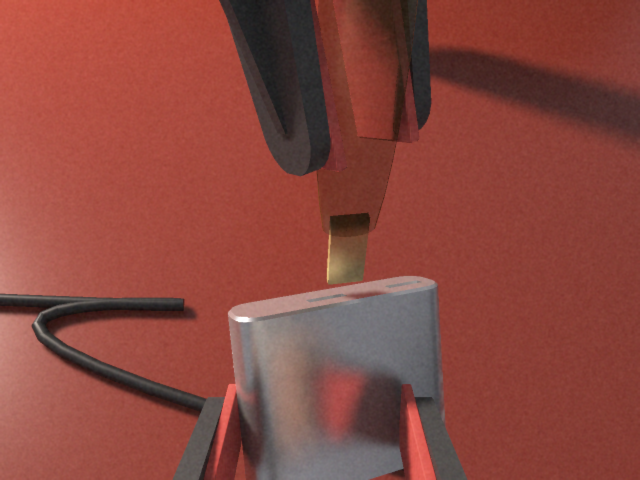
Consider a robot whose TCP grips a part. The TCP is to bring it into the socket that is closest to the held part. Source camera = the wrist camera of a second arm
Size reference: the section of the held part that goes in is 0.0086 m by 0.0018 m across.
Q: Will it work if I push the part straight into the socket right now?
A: No. Tilt the part's rear end 5.8 degrees left and 34.3 degrees farther from the camera, pivoting on its tip. Twist it 13.0 degrees counterclockwise, as seen from its rear end. Shift the part 4.8 mm left and 2.3 mm closer to the camera. Then guide it straight in.
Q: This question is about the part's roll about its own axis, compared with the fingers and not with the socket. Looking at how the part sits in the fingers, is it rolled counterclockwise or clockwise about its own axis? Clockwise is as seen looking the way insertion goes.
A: clockwise
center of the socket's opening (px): (326, 297)
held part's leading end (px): (344, 280)
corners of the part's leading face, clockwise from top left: (327, 279), (360, 276), (361, 281), (328, 284)
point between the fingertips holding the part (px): (353, 152)
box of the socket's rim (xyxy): [305, 293, 346, 302]
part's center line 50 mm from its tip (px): (360, 90)
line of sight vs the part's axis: 43.7 degrees
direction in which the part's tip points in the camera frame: [-0.03, 0.74, 0.67]
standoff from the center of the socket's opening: 3.4 mm
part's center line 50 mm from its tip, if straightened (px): (328, 68)
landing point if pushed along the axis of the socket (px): (345, 294)
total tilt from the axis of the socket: 34.8 degrees
